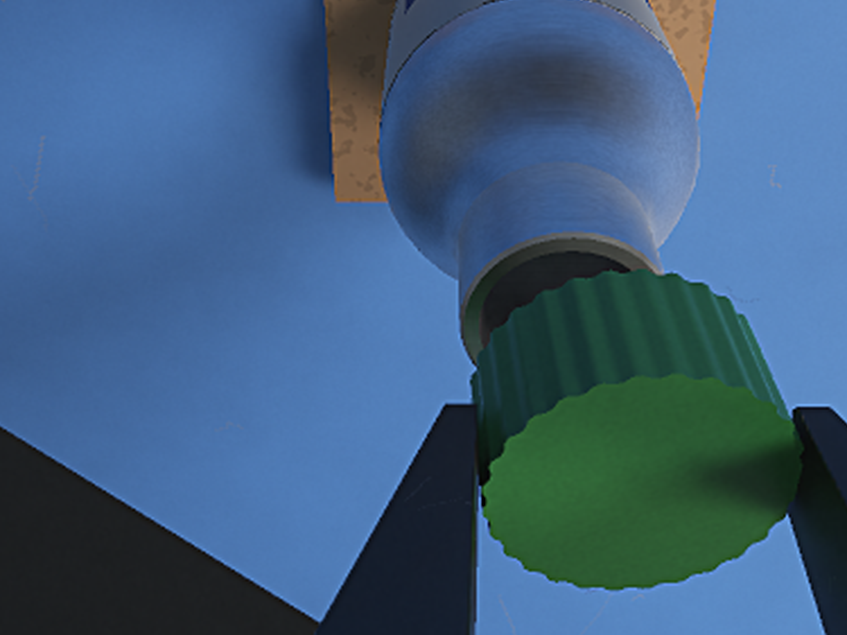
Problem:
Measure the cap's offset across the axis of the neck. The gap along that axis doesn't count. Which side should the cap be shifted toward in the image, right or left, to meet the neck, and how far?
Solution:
Left, 4.2 mm
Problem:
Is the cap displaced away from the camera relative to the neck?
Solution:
Yes
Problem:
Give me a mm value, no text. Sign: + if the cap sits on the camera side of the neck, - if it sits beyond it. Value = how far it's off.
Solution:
-2.6
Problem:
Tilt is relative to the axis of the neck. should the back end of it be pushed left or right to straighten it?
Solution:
left
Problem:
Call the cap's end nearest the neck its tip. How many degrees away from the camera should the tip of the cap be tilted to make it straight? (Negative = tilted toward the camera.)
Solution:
4.5°
